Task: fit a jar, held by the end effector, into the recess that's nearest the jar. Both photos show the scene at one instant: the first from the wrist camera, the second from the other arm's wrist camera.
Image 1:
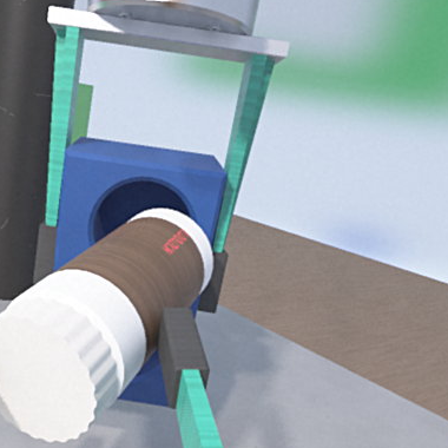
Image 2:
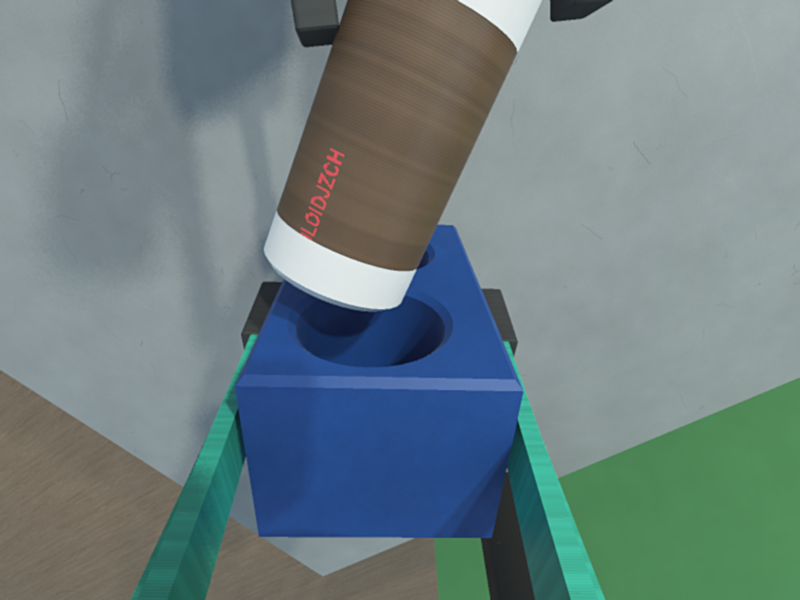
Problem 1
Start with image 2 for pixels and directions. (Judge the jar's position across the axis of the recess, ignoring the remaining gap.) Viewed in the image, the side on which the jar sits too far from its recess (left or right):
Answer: Left
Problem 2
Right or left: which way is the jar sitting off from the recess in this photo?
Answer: left
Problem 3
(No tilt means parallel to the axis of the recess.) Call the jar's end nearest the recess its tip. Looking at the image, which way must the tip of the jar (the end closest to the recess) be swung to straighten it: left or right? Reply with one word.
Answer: right
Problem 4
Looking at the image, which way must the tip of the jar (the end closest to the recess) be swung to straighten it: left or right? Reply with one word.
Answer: right
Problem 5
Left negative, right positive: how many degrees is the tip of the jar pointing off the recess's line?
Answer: -22°
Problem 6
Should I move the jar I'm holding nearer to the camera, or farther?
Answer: I should move it nearer.
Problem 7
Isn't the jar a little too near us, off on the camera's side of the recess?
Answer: No
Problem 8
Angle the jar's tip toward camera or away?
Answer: away
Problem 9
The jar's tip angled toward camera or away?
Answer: toward
